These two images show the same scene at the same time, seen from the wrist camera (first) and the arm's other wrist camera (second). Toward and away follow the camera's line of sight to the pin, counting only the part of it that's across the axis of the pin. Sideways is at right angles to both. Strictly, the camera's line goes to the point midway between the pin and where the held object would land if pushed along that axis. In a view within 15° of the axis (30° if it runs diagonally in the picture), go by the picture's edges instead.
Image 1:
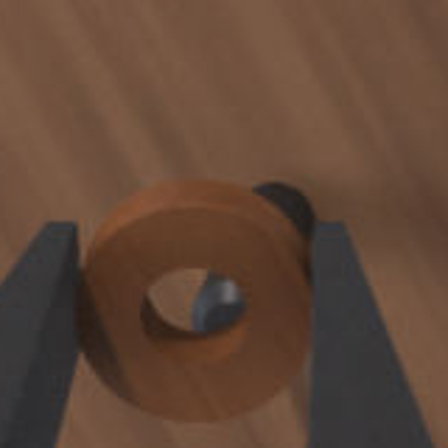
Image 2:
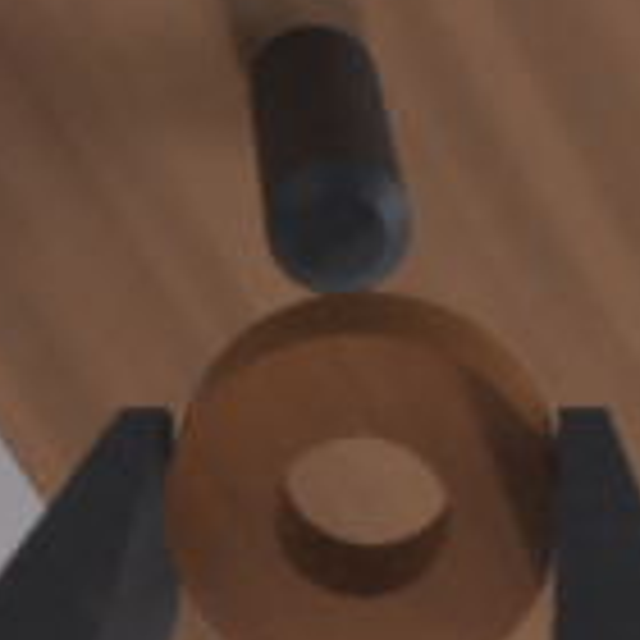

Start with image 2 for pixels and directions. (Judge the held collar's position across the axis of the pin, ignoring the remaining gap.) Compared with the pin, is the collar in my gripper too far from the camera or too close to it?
It's too far from the camera.
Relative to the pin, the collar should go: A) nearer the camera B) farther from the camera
A
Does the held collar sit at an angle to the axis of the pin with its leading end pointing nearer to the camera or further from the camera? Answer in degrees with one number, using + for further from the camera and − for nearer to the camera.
1.3
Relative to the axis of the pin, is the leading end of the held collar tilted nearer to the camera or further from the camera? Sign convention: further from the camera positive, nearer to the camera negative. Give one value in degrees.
1.3
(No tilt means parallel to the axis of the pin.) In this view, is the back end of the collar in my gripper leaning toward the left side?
Yes
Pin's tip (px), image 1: [230, 326]
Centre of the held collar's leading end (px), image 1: [199, 284]
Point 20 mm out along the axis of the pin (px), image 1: [182, 440]
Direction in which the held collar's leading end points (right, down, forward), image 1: [0.00, -0.39, 0.92]
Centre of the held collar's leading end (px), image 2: [369, 466]
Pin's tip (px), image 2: [340, 237]
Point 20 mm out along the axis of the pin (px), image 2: [368, 394]
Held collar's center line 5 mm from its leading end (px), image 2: [362, 510]
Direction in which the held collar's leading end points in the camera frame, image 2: [0.00, -0.39, 0.92]
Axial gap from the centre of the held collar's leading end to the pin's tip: 10 mm
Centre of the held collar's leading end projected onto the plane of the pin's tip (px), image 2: [356, 388]
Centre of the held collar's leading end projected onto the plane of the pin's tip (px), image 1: [221, 237]
